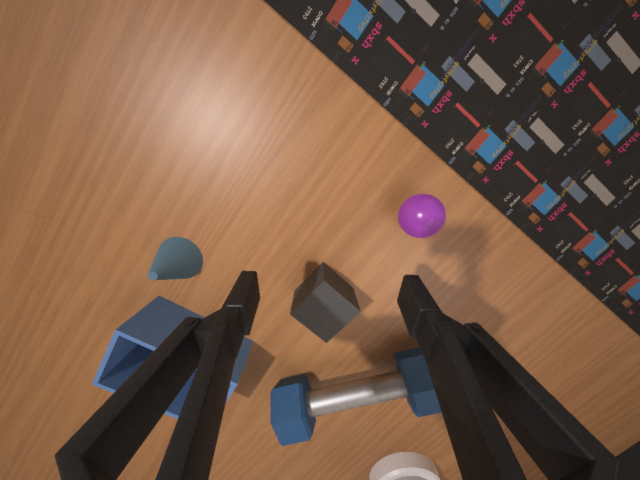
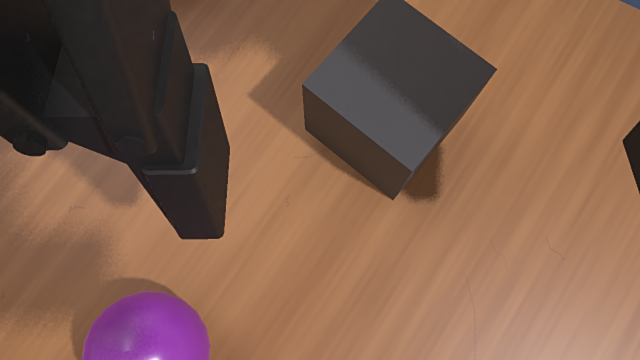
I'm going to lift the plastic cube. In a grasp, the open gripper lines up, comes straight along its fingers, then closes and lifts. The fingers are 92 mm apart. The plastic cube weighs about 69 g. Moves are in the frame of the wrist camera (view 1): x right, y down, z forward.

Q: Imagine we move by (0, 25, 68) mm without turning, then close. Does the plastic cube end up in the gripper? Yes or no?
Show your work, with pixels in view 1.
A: Open fingertips: (278, 298) and (375, 300)
Their height above the table: 19 mm
Way in: clear.
The fingers overlap it by 27 mm from their tips.
Width at the pads: 59 mm
Once gripped, the pads press on it head-on.
Weight: about 69 g
Center of mass: (324, 300)
The pads can hold that.
Answer: Yes

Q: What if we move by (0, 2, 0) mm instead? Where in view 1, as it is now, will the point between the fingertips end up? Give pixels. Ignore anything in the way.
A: (329, 290)

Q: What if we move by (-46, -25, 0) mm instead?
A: (258, 247)

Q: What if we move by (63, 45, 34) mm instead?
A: (407, 335)

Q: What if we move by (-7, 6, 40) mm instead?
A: (319, 284)
